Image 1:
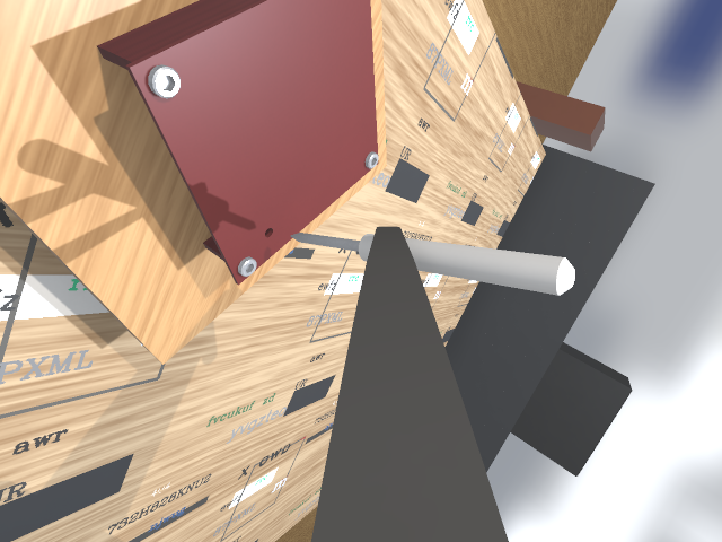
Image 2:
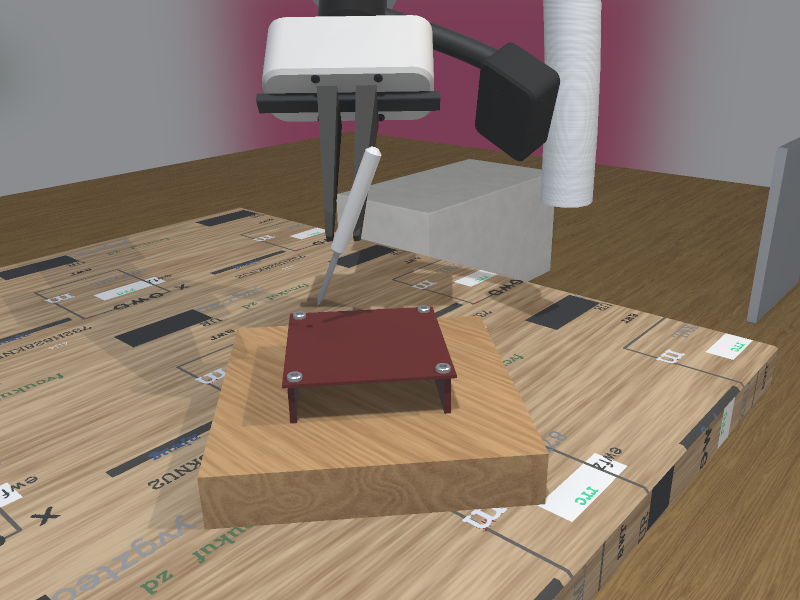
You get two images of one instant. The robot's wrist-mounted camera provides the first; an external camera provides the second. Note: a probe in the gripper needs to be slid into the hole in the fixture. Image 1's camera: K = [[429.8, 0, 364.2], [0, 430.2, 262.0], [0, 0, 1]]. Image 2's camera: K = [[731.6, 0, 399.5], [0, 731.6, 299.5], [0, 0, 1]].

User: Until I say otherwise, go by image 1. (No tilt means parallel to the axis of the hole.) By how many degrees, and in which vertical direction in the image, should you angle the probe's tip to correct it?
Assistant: 14° up

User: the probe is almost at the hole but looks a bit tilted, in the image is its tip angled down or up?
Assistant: its tip is angled down.

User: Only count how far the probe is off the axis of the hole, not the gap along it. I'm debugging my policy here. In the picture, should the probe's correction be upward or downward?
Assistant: Downward

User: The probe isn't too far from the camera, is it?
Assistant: No, it isn't.

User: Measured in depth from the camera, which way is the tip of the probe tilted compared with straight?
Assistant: Away from the camera

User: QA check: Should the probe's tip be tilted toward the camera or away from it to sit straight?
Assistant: The tip should be tilted 16° toward the camera.

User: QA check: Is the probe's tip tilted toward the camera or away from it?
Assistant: The tip is tilted 16° away from the camera.
